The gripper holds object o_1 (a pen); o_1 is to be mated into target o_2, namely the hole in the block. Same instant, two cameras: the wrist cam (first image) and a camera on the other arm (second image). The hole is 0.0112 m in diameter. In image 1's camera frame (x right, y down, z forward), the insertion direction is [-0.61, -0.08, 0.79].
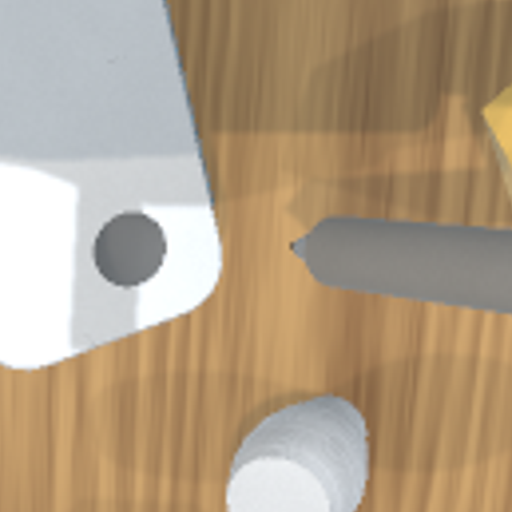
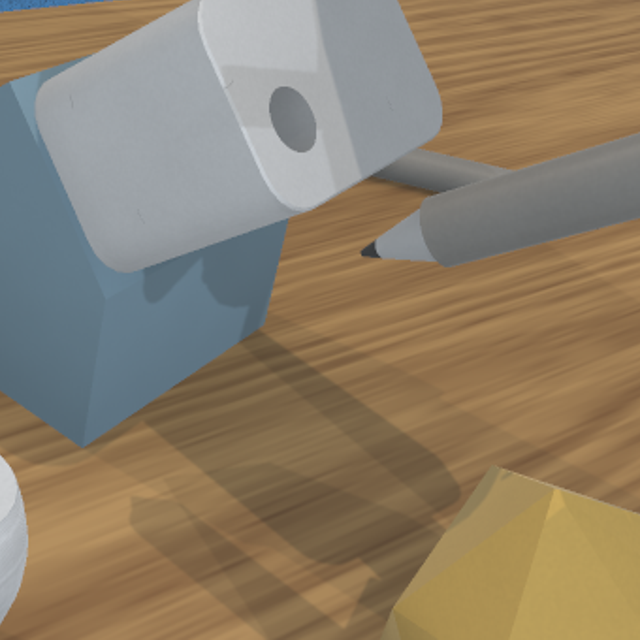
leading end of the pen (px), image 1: (292, 246)
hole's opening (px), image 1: (130, 249)
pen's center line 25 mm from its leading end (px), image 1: (378, 256)
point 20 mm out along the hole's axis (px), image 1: (186, 270)
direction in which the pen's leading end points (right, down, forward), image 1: [-0.62, 0.01, 0.78]
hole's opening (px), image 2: (293, 119)
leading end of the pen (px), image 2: (362, 253)
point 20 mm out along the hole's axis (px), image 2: (395, 76)
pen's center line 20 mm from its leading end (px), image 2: (482, 219)
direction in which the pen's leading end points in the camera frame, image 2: [-0.71, 0.30, 0.64]
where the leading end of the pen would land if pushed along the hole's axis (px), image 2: (331, 262)
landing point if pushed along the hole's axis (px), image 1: (274, 240)
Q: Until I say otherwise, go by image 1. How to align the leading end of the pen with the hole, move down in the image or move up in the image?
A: down
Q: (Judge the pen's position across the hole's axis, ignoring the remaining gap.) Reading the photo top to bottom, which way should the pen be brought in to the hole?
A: Toward the bottom
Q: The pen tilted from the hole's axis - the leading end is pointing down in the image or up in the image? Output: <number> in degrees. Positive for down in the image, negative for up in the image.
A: 5
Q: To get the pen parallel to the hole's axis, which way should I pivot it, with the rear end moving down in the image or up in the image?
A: down
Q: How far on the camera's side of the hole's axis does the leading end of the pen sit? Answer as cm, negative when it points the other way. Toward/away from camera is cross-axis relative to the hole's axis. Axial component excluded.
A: -2.20
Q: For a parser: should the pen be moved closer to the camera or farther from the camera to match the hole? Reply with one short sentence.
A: It should be moved closer to the camera.
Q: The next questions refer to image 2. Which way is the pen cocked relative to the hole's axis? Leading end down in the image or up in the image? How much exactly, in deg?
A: 1 degree up
